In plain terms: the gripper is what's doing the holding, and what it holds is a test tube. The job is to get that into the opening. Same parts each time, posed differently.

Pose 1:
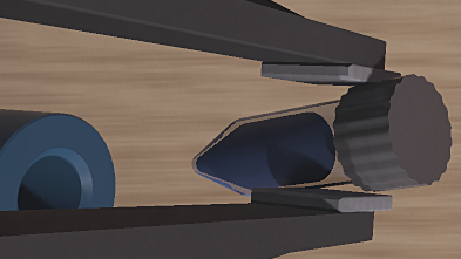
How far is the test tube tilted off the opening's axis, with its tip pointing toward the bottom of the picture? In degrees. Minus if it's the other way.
10
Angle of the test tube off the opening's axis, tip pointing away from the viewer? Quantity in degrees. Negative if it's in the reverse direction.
9
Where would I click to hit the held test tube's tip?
(198, 164)

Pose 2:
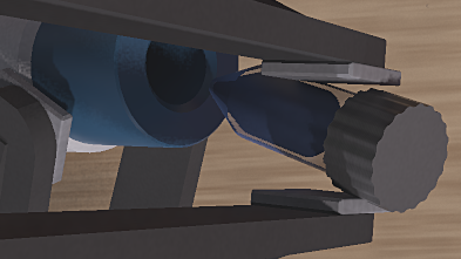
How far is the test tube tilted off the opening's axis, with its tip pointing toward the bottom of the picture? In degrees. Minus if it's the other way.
-13
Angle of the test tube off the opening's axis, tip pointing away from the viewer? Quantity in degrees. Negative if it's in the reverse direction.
9
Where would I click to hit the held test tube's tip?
(216, 86)

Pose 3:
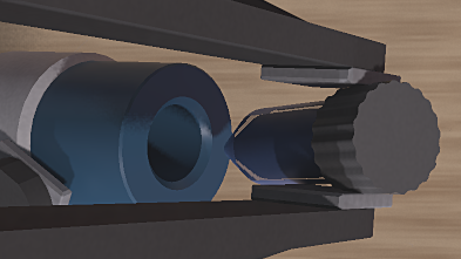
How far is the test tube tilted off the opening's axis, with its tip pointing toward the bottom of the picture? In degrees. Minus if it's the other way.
4
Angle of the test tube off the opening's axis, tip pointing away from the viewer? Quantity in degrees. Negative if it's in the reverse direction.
21
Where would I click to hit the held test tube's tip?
(232, 148)

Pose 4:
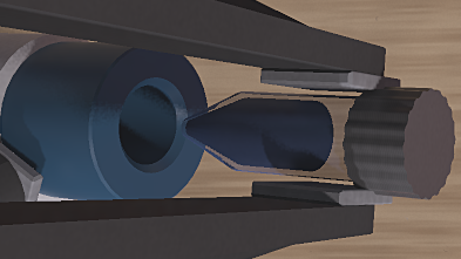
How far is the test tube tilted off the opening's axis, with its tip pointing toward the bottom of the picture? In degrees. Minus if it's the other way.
0
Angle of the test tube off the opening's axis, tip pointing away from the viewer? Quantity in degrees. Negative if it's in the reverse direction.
0
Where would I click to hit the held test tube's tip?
(187, 127)

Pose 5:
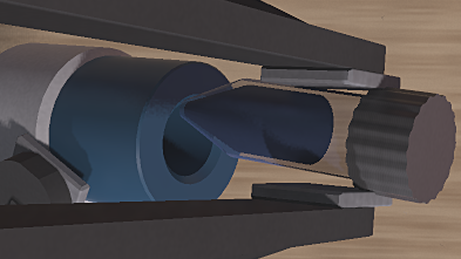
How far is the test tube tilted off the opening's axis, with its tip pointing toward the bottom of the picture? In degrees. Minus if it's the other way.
-3
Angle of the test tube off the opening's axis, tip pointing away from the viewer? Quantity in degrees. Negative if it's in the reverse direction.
-1
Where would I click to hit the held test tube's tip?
(185, 108)

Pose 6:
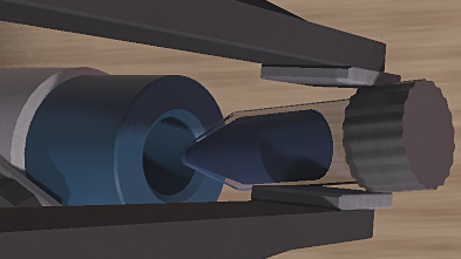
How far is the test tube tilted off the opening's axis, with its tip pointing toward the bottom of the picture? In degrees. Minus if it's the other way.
6
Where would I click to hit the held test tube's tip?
(187, 155)

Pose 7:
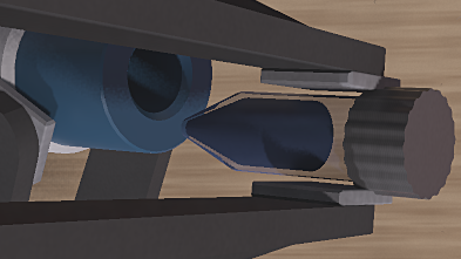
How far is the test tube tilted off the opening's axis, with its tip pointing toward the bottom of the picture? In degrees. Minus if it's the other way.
0
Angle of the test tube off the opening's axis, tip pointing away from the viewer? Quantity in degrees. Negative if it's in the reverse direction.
0
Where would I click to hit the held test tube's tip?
(187, 127)

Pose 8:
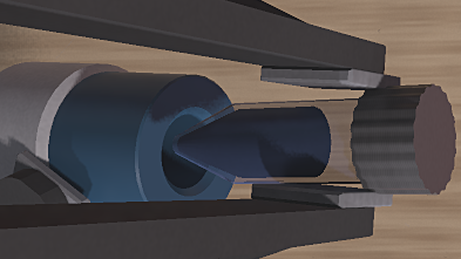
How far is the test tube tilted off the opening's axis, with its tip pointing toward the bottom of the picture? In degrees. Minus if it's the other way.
5
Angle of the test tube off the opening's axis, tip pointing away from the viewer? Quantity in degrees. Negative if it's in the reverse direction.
-4
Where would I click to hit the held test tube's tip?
(178, 144)
